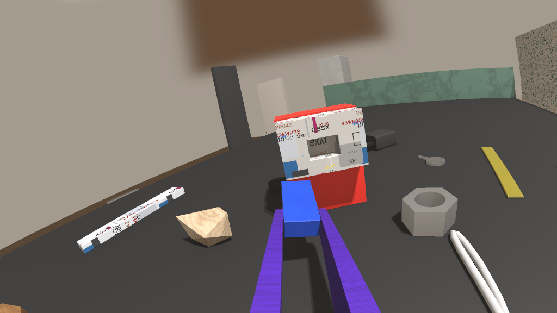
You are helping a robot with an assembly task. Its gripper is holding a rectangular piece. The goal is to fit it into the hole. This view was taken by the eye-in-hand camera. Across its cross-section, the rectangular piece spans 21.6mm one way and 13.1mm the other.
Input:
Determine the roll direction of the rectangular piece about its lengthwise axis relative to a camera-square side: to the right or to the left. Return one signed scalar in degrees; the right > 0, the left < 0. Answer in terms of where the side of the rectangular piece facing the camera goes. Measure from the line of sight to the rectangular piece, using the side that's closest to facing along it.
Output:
9
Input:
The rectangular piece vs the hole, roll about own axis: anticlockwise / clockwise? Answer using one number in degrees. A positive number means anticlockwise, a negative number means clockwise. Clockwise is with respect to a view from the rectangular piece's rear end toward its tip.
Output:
-10
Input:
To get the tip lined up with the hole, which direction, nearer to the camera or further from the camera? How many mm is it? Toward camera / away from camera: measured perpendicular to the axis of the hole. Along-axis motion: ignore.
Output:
nearer, 20.7 mm
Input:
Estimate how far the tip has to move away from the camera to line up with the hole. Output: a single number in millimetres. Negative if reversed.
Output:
-20.7
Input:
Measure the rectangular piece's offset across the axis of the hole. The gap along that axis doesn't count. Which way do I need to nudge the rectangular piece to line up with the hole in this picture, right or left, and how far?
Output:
Right, 30.5 mm
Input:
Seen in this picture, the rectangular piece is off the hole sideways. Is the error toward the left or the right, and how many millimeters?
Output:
Toward the left, 30.5 mm
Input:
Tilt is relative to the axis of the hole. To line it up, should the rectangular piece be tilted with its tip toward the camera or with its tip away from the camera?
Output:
Tilt it 9° with its tip away from the camera.
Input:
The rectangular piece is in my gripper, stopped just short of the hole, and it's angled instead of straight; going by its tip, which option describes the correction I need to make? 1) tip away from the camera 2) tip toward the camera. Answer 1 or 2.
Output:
1
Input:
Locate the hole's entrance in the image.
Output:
[323, 147]
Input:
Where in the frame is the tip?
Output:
[295, 188]
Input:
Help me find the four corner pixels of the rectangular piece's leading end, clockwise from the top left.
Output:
[282, 181], [309, 180], [308, 194], [282, 195]
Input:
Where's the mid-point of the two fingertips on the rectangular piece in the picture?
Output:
[300, 215]
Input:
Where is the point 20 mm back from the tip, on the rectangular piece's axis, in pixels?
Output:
[298, 202]
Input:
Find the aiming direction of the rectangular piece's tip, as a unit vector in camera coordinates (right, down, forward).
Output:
[-0.02, -0.39, 0.92]
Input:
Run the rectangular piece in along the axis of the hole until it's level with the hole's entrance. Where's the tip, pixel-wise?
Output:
[295, 183]
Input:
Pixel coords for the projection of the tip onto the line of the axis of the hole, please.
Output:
[325, 150]
